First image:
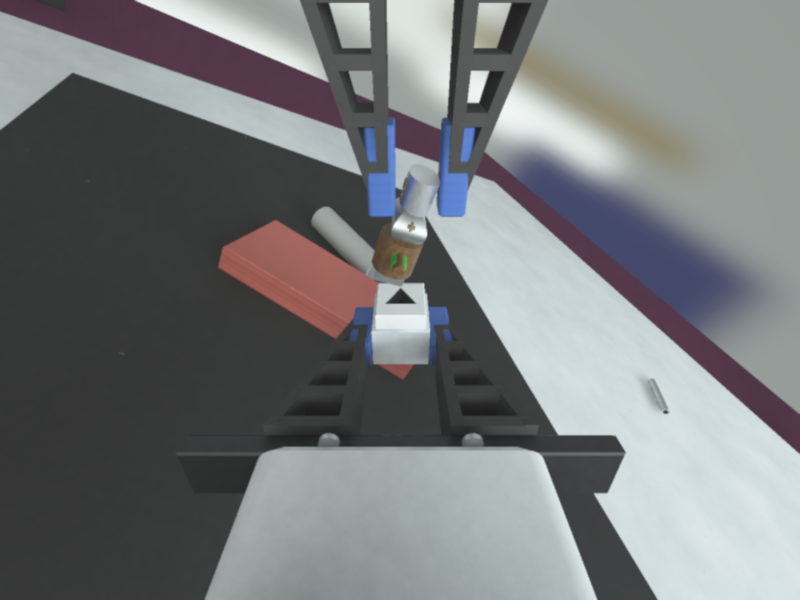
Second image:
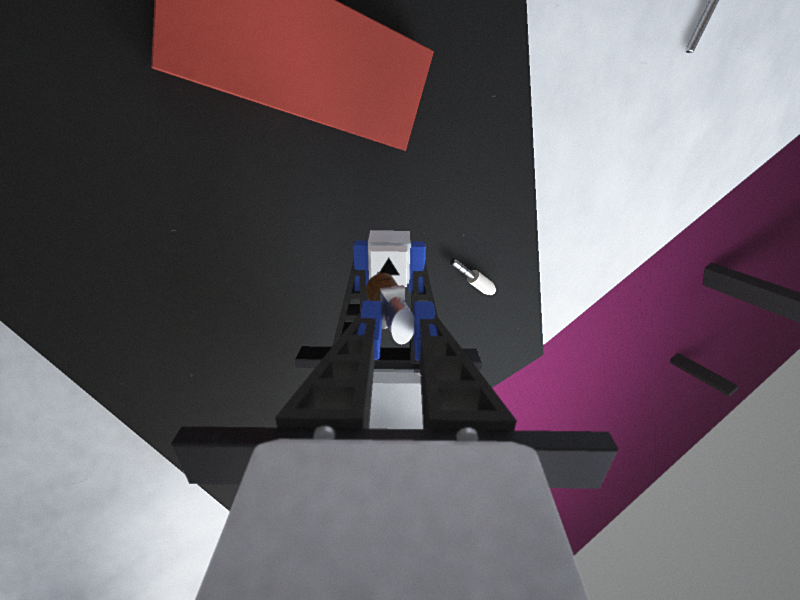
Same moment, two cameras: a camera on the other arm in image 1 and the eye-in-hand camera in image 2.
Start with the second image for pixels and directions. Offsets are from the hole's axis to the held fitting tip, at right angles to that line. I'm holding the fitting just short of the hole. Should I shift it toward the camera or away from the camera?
I should shift it toward the camera.
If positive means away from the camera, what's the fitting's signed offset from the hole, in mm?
+2.3 mm
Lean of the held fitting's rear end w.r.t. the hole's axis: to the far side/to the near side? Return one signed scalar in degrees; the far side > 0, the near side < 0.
-2
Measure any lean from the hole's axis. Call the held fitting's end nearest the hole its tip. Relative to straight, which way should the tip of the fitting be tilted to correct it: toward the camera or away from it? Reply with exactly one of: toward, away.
toward
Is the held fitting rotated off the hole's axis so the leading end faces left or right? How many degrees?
18 degrees left
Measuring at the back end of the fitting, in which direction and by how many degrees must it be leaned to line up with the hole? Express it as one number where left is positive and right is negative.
+18°
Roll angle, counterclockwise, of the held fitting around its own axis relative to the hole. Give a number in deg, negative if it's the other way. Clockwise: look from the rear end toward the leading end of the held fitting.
0
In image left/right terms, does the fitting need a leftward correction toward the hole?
No
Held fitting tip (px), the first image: (387, 278)
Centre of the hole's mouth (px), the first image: (400, 298)
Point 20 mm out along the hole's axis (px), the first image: (400, 252)
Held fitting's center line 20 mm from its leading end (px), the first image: (404, 230)
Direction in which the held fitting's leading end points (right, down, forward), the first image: [-0.31, 0.76, 0.58]
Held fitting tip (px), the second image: (378, 282)
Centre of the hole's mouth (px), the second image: (388, 269)
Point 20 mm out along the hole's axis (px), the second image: (387, 288)
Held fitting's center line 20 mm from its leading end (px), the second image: (389, 302)
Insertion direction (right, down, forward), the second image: [0.00, -0.51, 0.86]
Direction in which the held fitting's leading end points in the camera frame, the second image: [-0.31, -0.48, 0.82]
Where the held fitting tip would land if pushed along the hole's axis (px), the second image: (379, 272)
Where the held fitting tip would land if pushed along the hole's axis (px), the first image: (387, 301)
